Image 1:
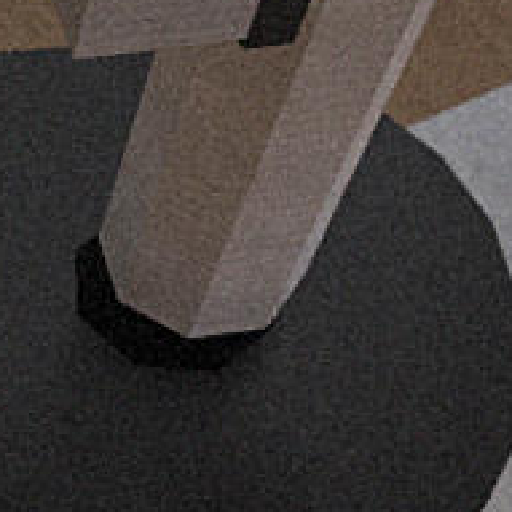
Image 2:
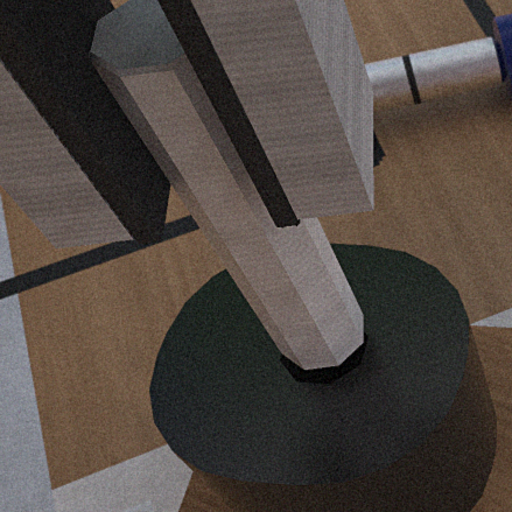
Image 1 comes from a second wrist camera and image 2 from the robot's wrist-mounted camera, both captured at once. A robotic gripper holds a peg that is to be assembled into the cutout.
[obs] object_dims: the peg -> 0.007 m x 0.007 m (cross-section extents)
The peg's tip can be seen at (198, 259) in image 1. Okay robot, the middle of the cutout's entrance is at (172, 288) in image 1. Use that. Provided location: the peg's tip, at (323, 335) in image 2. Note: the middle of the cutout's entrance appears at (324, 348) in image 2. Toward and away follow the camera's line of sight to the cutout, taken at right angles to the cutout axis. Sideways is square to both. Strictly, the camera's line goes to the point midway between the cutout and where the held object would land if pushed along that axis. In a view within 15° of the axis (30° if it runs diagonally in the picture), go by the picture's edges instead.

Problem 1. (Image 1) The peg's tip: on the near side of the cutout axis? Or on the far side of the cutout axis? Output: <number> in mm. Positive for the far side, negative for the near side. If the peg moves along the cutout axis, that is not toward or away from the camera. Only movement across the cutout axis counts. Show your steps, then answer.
Image 1: tip at (198, 259), cutout at (172, 288)
Image 2: tip at (323, 335), cutout at (324, 348)
Let g be the gap along the axis, d the offset away from image 1's camera, and s the offset to the right in image 1
s ≈ 0.5 mm
In image 1 it looks 1.3 mm out along the axis: 0.61 g + 0.8 d = 1.3
In image 2 it looks 0.5 mm across the axis (right is positive): 0.84 d + 0.55 s = 0.5
Solving: g = 1.8 mm, d = 0.3 mm
So: 0.3
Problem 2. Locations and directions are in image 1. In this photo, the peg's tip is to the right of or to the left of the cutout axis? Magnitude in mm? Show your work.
Tip at (198, 259), cutout at (172, 288)
Gap along the axis ≈ 1.8 mm
Pushed straight in, it lands at (187, 287)
Its miss has a component of 13.4 px right
Scale that way ≈ 26.84 px/mm
Offset = 13.4 / 26.84 = 0.5 mm
So: right, 0.5 mm
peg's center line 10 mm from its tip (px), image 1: (268, 81)
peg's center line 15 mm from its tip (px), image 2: (254, 210)
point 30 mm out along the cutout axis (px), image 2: (154, 45)
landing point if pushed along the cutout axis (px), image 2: (330, 347)
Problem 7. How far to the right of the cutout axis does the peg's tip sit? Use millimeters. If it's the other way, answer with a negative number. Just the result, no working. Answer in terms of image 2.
0.5
